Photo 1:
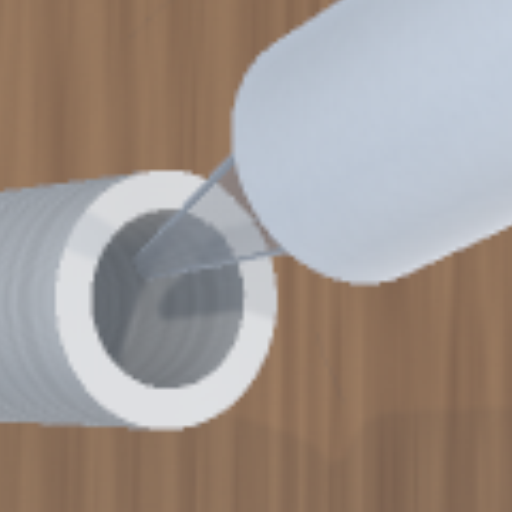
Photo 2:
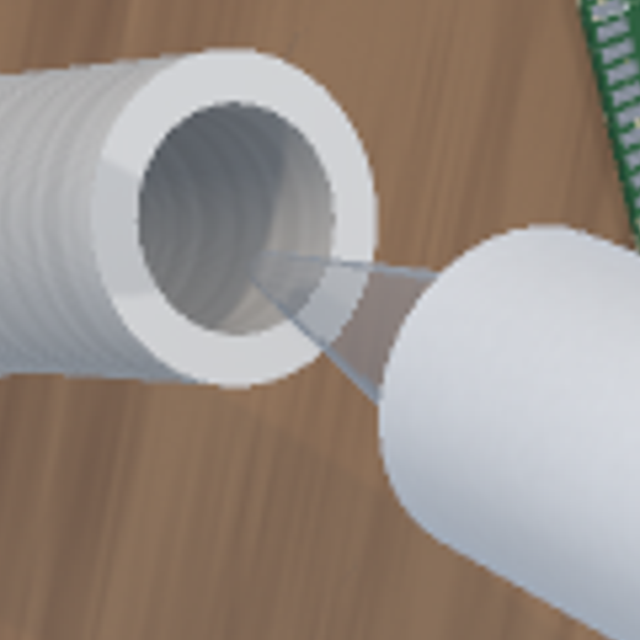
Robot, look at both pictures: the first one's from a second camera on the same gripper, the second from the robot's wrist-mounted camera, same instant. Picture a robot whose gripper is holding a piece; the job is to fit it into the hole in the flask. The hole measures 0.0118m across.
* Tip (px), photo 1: [148, 264]
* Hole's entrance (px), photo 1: [169, 298]
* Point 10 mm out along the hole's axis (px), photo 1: [249, 295]
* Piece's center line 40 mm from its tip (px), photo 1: [499, 69]
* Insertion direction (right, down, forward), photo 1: [-0.54, 0.16, 0.83]
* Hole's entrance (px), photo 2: [238, 219]
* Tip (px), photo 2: [264, 269]
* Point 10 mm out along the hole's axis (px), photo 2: [340, 217]
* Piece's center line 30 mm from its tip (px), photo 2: [588, 424]
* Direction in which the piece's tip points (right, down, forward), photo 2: [-0.51, -0.38, 0.77]
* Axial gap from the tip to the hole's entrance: 0.4 mm
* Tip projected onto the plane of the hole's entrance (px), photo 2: [261, 269]
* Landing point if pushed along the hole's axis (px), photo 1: [145, 264]
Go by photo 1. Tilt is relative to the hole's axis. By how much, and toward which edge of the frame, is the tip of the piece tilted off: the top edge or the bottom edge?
12.9° toward the bottom edge
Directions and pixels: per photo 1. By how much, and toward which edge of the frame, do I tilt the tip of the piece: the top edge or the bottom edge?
12.9° toward the top edge
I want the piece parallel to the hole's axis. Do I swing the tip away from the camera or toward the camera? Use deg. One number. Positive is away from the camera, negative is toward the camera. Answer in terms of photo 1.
-0.6
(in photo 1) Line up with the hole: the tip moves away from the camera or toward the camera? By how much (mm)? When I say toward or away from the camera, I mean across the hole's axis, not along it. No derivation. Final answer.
Away, 1.7 mm
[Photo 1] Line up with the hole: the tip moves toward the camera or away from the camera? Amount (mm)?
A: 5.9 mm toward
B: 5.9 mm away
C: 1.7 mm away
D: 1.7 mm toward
C
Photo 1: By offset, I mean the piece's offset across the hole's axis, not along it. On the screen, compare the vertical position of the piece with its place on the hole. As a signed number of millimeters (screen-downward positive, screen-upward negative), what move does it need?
+2.3 mm
